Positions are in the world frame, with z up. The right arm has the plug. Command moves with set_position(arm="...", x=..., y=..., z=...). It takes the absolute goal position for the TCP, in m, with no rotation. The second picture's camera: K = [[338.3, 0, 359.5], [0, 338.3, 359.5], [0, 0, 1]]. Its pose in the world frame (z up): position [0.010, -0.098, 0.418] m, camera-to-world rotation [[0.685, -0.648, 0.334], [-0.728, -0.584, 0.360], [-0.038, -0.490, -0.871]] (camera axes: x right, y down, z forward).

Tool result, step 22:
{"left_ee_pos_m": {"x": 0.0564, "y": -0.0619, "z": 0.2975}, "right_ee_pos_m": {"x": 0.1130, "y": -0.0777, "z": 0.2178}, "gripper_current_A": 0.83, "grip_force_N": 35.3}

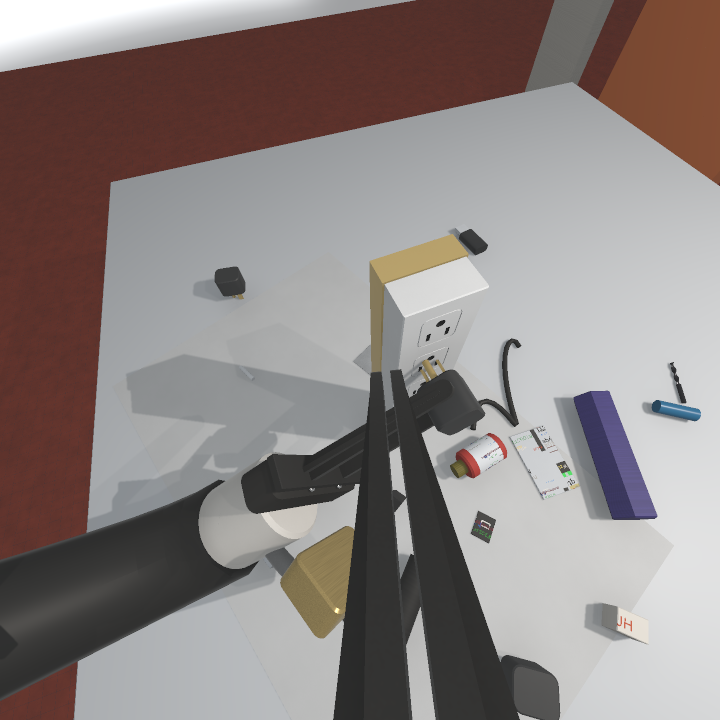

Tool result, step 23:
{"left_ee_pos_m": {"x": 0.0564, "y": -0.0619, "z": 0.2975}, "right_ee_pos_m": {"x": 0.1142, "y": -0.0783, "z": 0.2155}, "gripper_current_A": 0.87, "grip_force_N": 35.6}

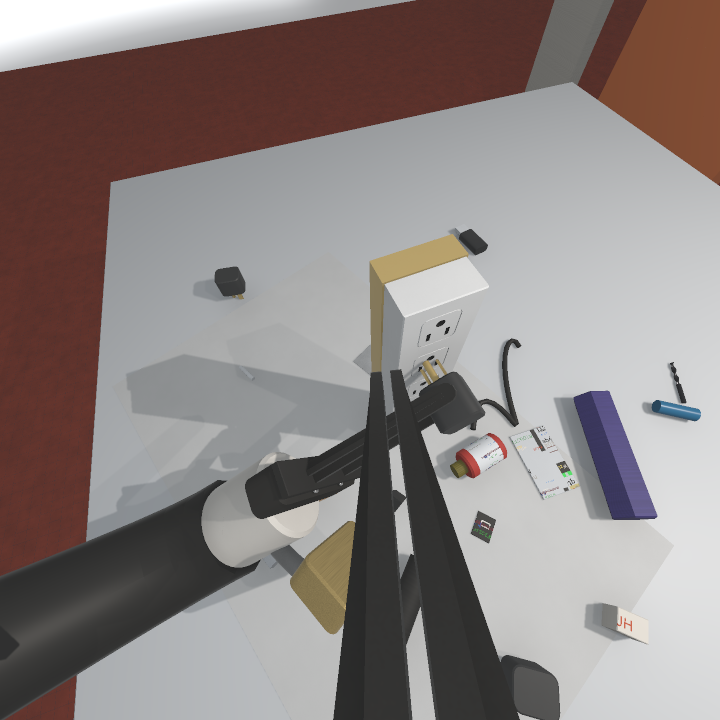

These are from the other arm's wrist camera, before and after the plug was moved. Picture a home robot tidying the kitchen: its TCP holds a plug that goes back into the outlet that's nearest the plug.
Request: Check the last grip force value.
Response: 35.6 N
